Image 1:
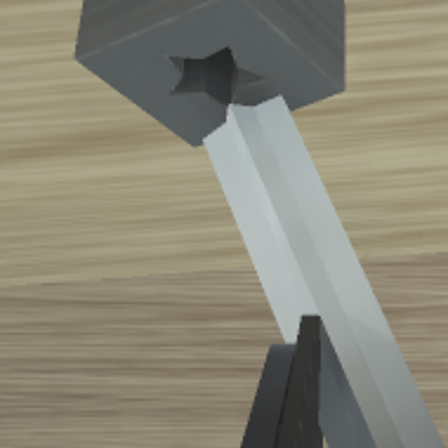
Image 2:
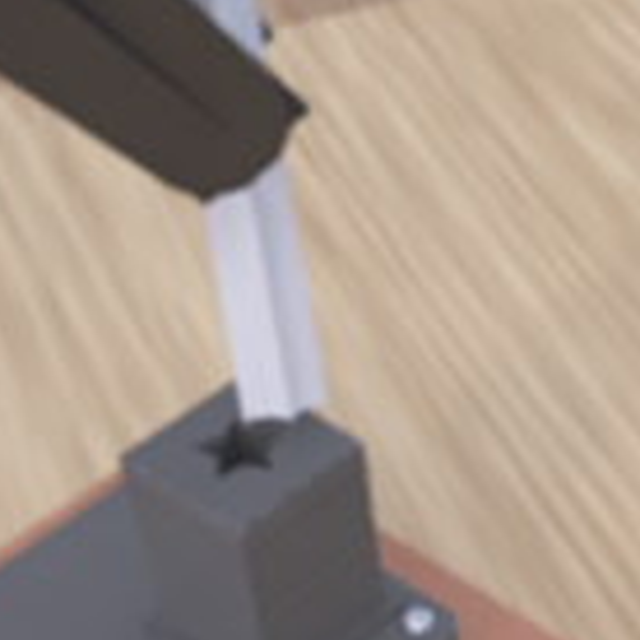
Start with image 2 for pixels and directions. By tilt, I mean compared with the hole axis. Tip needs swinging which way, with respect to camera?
Away from the camera.
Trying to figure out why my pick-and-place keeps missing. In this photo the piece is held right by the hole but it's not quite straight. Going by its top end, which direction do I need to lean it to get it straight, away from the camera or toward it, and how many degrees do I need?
Toward the camera, 22.0°
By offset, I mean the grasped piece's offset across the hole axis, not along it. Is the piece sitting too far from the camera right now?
Yes
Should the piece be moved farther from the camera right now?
No
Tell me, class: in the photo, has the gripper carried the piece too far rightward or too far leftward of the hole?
It has carried it too far rightward.
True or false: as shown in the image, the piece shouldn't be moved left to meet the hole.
False
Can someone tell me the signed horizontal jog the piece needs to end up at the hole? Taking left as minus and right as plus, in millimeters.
-6.4 mm
